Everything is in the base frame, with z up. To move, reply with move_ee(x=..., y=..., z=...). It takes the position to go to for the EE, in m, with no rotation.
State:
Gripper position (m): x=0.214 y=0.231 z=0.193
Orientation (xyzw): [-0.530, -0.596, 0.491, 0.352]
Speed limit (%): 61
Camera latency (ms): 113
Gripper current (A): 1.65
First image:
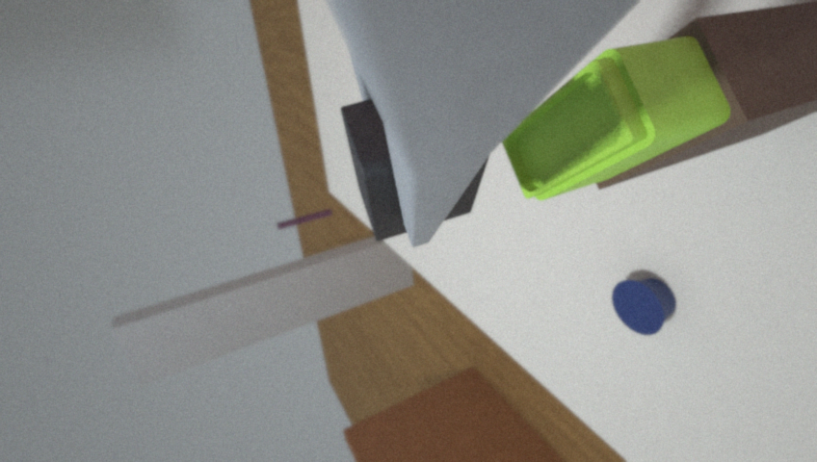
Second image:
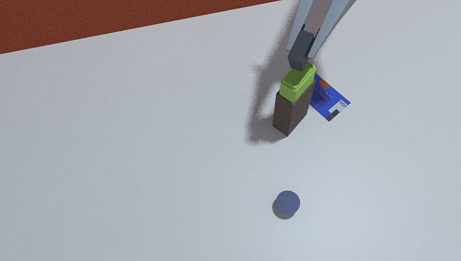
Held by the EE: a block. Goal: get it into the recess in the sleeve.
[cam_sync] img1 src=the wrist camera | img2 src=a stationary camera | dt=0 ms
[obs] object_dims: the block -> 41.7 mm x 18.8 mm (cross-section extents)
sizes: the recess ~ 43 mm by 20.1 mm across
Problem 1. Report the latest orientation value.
[-0.530, -0.596, 0.491, 0.352]
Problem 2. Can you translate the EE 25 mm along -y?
move_ee(x=0.214, y=0.206, z=0.193)
